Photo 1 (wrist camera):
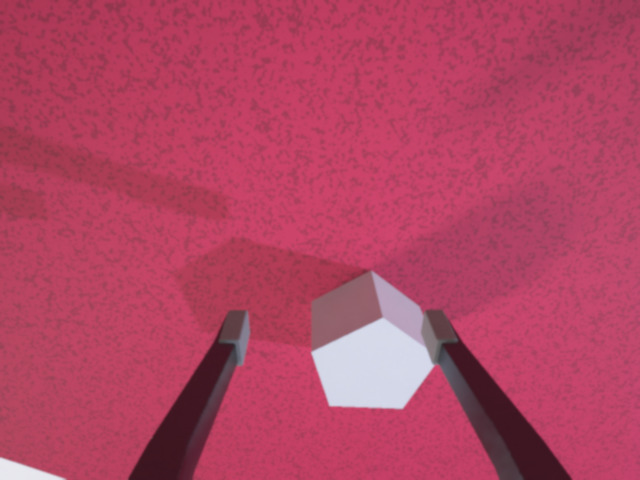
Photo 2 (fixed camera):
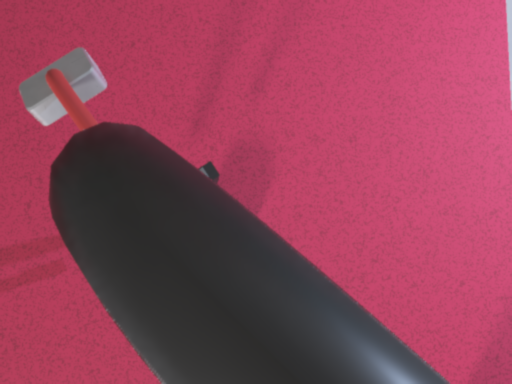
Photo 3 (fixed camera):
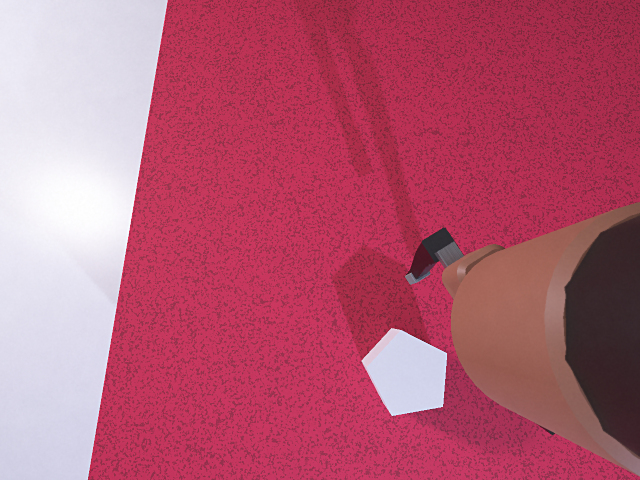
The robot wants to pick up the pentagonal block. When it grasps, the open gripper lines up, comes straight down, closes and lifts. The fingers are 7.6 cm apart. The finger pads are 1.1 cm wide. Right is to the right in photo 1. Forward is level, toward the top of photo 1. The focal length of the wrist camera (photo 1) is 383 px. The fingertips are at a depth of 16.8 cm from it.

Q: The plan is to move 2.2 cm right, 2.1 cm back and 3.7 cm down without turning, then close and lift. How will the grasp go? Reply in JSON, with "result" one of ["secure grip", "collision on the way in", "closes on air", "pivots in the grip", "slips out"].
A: {"result": "slips out"}

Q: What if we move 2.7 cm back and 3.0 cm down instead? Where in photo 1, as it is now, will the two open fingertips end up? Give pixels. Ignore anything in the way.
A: [261, 325] and [402, 325]

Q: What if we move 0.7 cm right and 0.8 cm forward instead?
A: [263, 307] and [439, 307]
